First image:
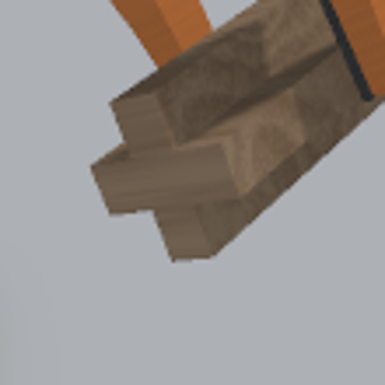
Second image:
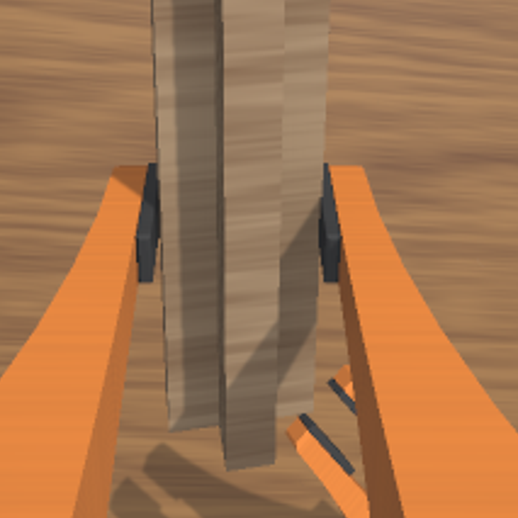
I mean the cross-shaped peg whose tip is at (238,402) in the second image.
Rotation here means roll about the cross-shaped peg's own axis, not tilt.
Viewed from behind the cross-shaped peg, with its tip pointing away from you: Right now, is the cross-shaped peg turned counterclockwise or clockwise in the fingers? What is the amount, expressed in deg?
Counterclockwise, 9°
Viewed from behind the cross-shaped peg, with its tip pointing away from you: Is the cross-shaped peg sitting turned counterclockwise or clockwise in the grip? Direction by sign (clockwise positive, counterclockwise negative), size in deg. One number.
-9
